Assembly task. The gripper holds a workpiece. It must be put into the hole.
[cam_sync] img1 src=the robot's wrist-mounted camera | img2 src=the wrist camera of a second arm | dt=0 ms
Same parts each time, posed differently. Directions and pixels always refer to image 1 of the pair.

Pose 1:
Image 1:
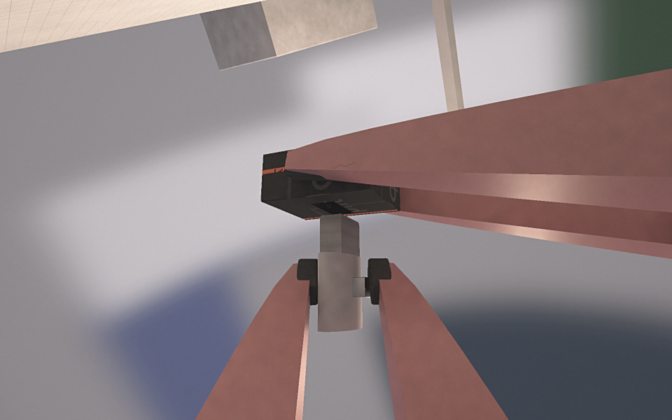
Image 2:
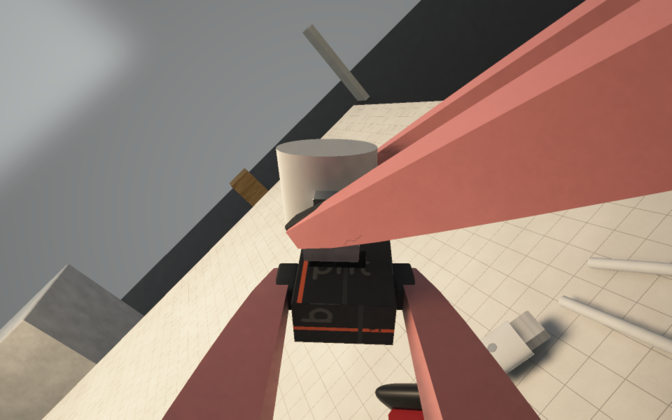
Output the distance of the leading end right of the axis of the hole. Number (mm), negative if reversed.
+2.4
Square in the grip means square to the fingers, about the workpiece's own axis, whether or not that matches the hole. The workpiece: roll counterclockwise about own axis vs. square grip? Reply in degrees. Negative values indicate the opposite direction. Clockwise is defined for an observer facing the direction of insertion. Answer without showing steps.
+23
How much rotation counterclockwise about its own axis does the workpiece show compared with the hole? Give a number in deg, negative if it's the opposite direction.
-2
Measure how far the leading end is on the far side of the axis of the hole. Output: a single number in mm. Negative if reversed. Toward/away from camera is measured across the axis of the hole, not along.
+0.8
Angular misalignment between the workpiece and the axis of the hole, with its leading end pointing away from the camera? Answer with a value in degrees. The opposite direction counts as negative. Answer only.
-2
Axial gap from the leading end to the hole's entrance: 3.4 mm

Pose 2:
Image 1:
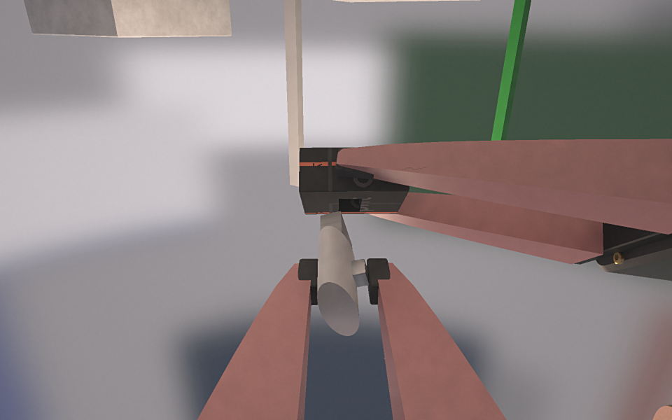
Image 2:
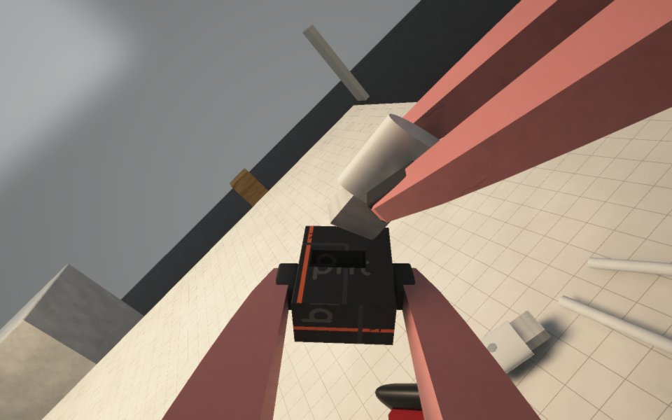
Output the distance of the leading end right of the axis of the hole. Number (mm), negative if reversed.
-5.1
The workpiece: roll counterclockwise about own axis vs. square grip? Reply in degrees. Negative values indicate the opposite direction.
+15
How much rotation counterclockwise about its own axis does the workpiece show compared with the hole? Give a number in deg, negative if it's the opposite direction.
+15
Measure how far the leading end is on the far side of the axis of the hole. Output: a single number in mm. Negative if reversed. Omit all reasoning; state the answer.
-3.6
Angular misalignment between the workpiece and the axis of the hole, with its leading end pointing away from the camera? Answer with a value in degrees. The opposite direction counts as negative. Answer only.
+35
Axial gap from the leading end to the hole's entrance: 10.1 mm

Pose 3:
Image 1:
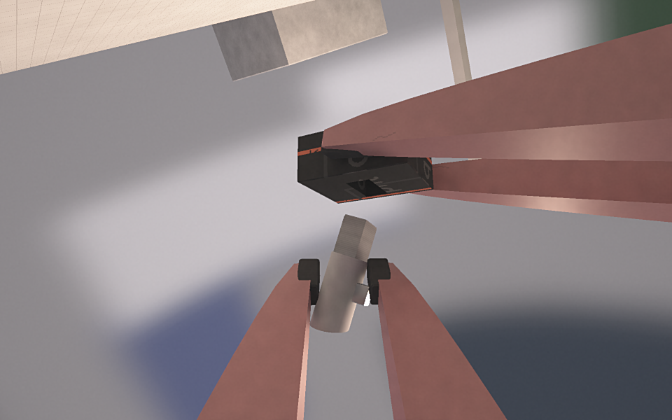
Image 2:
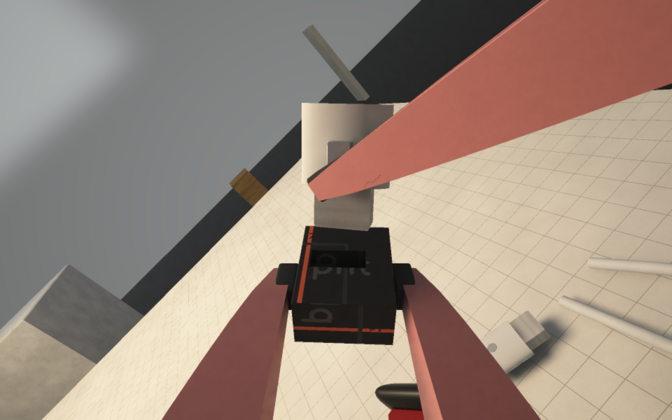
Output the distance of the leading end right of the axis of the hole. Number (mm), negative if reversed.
-2.4
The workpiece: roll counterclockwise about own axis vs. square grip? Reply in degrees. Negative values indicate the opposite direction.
+18
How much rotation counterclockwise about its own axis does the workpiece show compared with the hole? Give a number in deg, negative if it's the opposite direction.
-11
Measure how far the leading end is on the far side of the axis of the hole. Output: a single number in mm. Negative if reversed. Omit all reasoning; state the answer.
-0.9
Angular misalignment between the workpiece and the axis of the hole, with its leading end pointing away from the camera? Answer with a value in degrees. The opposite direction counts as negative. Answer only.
-7
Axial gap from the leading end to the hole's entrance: 11.9 mm

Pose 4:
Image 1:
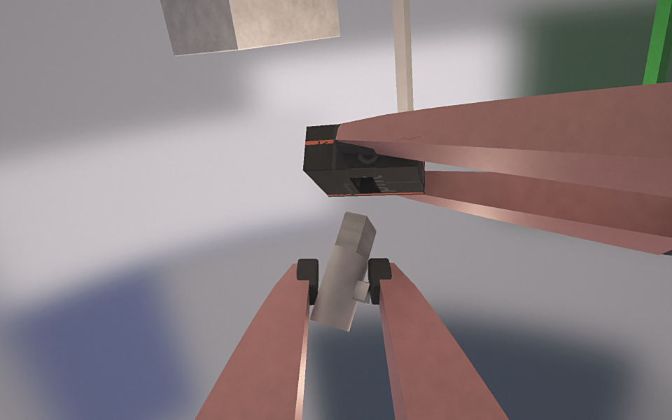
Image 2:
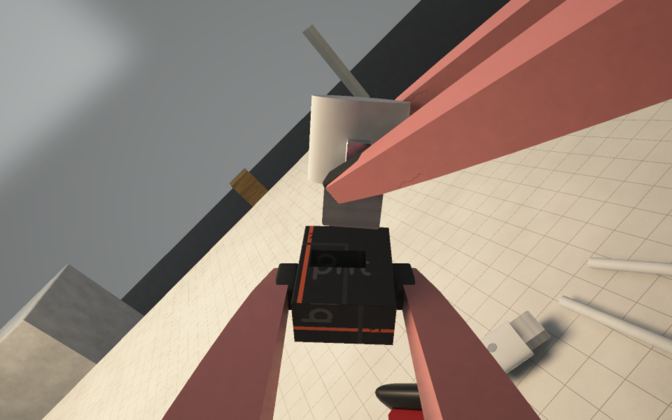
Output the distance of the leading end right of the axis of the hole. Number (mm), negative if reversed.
-0.9
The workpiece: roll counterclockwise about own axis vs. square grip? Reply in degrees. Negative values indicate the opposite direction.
+17
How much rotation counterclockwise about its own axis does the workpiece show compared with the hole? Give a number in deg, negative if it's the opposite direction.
+1
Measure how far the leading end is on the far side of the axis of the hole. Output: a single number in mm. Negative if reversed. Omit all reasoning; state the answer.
-3.7
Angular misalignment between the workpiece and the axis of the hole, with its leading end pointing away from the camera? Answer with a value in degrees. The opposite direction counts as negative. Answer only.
+1
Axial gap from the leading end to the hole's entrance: 14.2 mm

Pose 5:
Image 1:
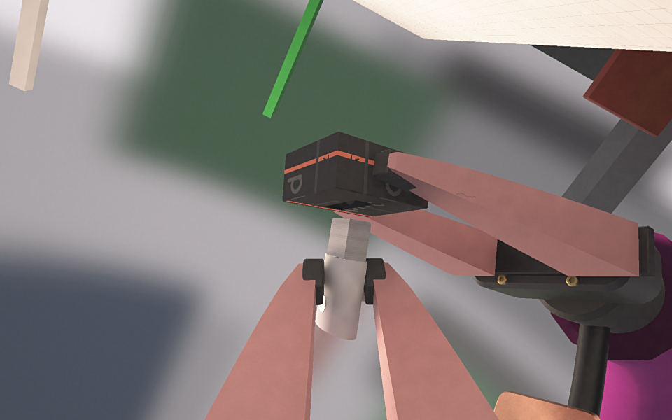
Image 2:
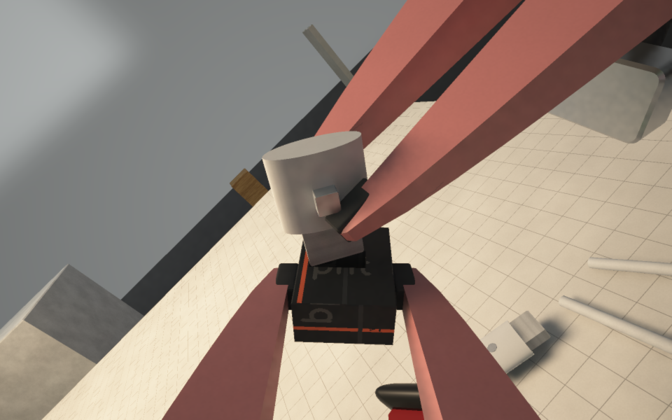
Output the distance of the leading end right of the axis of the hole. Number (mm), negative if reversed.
+1.3
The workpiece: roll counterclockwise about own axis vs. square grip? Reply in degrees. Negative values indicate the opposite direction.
-19
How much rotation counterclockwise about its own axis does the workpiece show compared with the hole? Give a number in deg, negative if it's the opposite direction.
+16
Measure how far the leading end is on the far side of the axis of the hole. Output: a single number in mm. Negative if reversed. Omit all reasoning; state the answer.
+2.1
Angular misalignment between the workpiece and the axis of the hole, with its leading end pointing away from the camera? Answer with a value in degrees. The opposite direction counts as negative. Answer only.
-7
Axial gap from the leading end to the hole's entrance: 4.5 mm

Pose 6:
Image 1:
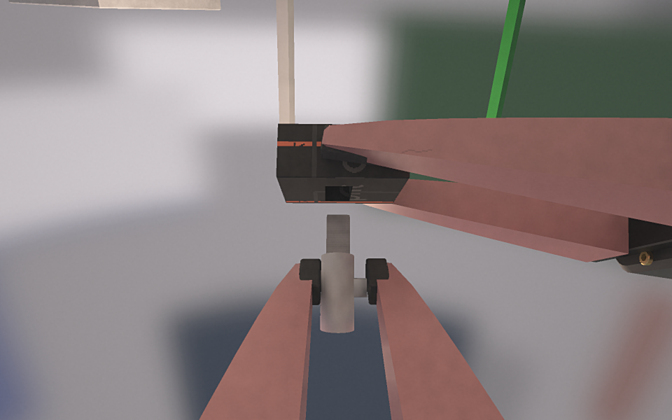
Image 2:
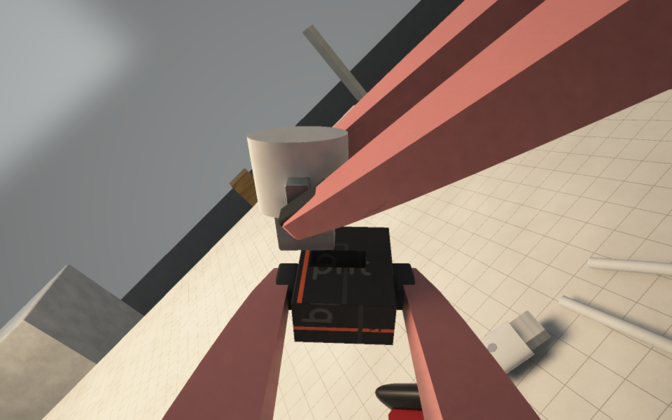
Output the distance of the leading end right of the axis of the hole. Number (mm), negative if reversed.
0.0
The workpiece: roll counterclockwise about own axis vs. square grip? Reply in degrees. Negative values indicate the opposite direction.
0
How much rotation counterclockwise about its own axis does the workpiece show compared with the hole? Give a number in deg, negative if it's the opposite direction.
+1
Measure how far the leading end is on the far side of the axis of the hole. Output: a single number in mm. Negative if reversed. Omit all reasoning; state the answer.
+9.5
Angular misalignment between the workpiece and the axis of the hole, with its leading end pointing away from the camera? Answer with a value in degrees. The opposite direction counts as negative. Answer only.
-2
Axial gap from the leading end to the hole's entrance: 6.3 mm
